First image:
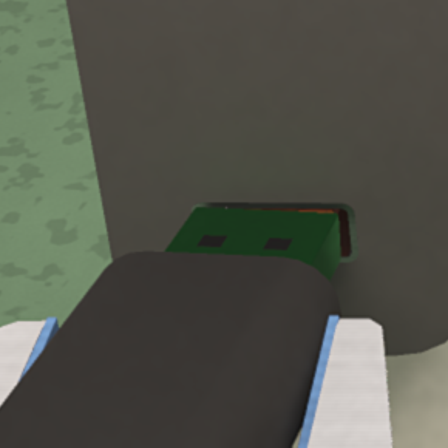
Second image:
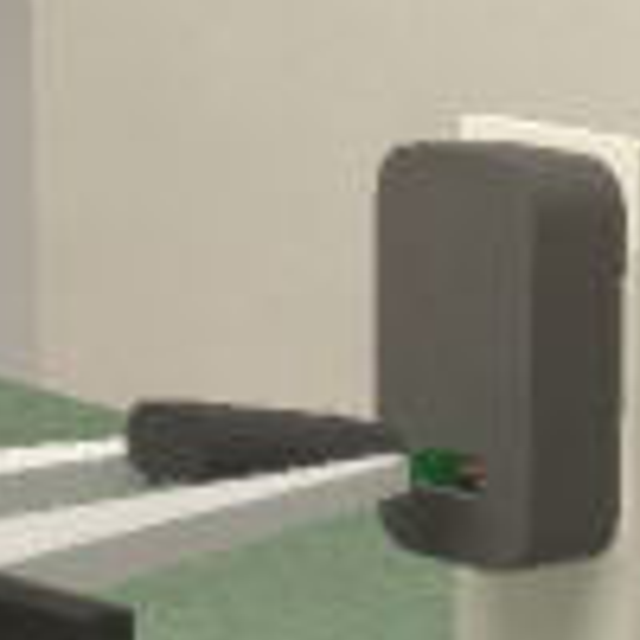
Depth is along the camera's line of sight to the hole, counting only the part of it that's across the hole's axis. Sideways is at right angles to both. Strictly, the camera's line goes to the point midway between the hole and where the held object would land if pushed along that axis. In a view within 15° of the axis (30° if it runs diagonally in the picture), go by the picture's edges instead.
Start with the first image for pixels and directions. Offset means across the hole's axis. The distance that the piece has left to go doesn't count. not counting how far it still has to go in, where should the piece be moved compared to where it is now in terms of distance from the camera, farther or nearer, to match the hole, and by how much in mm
farther, 1.1 mm
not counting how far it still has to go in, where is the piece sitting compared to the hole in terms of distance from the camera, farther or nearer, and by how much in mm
nearer, 1.1 mm
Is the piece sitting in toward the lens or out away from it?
in
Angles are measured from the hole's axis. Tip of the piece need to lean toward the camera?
Yes
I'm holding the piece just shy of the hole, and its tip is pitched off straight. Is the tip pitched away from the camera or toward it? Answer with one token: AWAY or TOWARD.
AWAY
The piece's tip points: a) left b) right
b
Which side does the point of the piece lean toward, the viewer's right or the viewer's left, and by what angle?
The viewer's right, 6.6°
